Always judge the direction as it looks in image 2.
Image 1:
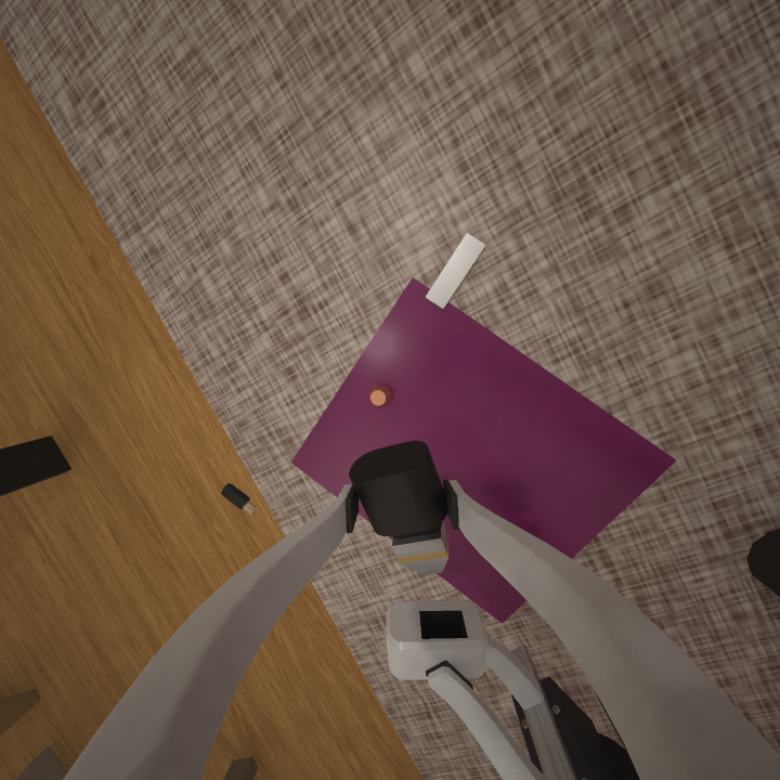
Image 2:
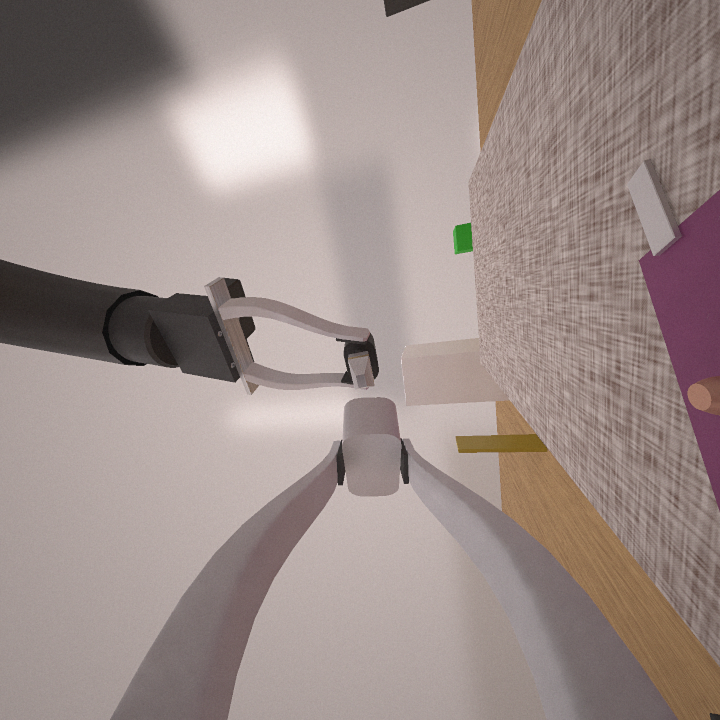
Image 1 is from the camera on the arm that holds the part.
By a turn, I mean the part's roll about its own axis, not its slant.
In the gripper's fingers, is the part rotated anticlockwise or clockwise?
anticlockwise
